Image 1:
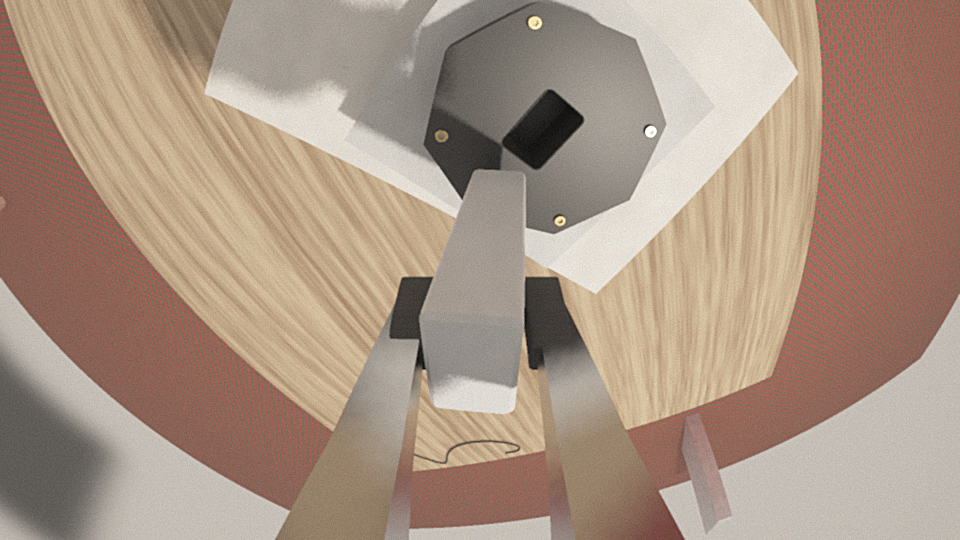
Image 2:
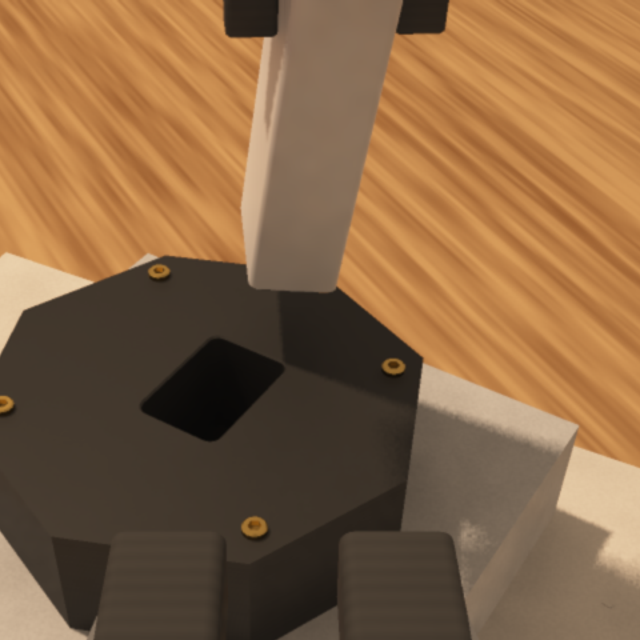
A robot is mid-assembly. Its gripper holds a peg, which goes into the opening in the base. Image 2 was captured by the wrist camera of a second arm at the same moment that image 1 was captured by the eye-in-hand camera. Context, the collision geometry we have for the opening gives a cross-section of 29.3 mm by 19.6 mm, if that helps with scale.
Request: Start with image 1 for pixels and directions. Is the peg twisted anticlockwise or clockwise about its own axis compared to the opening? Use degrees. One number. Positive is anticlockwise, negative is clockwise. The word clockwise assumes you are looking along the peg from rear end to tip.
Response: +37.5
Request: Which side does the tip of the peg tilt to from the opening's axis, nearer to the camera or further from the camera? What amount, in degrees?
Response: 7.3 degrees further
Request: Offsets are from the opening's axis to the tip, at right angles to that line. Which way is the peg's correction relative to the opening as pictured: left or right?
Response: Right
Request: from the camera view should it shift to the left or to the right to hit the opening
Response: to the right
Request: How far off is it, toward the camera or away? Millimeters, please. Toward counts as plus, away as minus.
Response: -18.3 mm
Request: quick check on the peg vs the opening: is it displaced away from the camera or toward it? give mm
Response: away from the camera, 18.3 mm
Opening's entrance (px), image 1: (543, 131)
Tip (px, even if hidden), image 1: (498, 205)
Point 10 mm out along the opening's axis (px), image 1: (547, 139)
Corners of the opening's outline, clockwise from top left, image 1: (549, 87), (586, 119), (537, 171), (499, 143)
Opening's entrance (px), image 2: (214, 386)
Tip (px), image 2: (286, 250)
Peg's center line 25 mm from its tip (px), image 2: (304, 153)
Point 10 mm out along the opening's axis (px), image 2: (213, 349)
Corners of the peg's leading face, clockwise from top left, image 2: (245, 209), (317, 213), (330, 292), (253, 289)
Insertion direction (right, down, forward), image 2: [-0.01, 0.67, 0.74]
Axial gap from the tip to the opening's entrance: 16.9 mm
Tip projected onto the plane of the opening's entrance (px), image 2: (285, 312)
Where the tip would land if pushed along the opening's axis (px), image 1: (496, 185)
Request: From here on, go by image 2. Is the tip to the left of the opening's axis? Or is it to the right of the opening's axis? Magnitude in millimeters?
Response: 15.8 mm right
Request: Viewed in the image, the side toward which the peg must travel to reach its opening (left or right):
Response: Left
